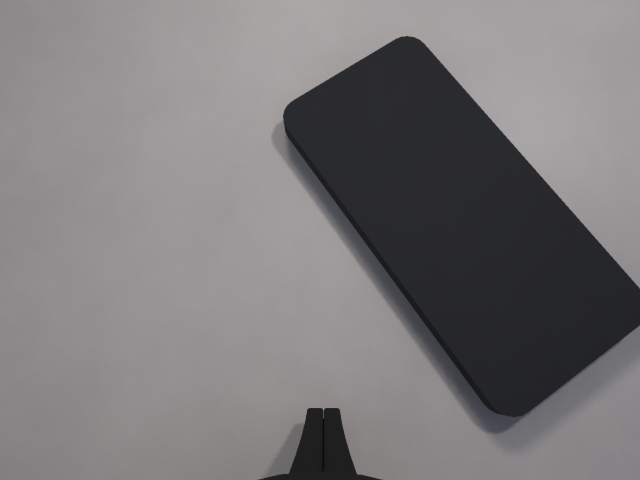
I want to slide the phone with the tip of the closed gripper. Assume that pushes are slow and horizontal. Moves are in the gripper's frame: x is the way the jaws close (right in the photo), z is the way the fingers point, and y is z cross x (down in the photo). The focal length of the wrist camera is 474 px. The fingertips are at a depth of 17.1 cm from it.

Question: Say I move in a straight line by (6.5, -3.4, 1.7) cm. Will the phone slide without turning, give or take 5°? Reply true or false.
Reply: false
